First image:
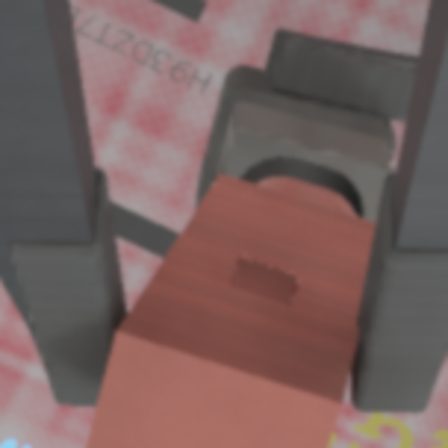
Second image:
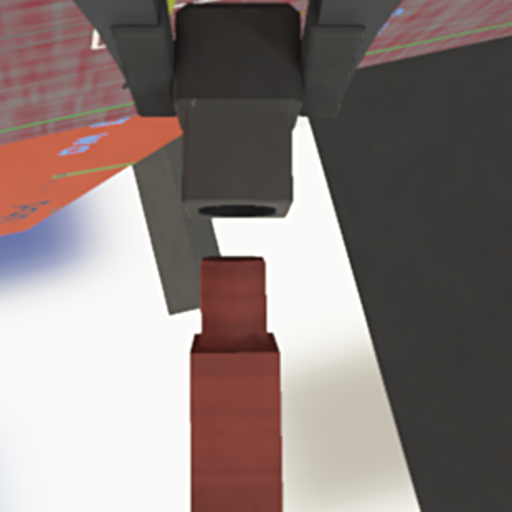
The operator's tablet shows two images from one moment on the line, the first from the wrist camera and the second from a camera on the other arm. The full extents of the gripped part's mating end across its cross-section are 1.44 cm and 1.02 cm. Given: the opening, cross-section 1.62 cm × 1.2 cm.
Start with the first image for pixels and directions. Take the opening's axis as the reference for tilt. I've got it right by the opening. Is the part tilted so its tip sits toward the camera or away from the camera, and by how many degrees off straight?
Tip away from the camera, 2°
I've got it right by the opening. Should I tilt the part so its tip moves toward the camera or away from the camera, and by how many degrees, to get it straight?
Tip toward the camera, 2°
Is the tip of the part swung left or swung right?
It's swung right.
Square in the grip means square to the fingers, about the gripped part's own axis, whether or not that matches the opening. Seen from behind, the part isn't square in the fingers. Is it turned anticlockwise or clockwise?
clockwise
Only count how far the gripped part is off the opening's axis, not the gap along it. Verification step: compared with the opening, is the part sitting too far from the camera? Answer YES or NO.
NO
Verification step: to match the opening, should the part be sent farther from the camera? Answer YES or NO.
YES
